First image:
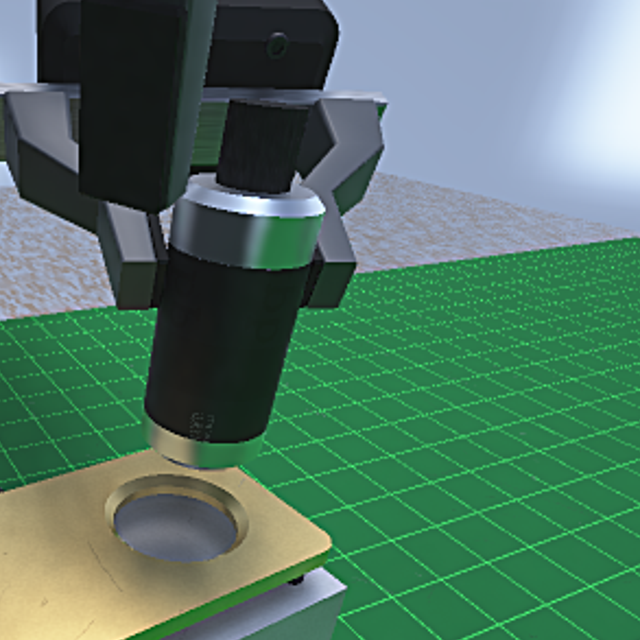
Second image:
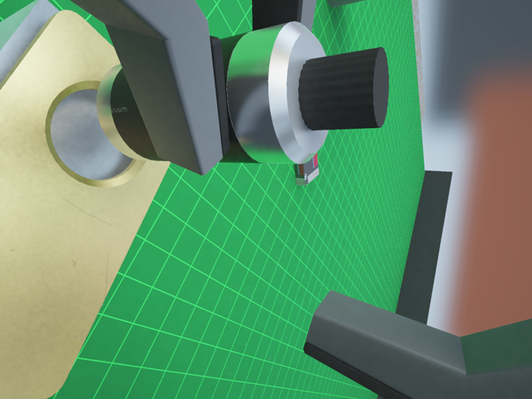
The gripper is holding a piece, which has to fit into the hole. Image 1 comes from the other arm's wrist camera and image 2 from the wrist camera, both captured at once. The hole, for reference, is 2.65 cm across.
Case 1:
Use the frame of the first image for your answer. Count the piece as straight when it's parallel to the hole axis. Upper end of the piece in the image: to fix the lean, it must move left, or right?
left
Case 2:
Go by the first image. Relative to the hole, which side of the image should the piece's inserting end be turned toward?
Right
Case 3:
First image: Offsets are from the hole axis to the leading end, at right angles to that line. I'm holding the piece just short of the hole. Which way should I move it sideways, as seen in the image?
Left.
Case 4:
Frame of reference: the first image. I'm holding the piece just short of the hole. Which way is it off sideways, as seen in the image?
Right.
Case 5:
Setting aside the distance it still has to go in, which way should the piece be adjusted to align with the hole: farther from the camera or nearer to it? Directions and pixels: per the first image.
Nearer
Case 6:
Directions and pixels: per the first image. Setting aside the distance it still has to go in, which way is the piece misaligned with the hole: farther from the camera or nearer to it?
Farther
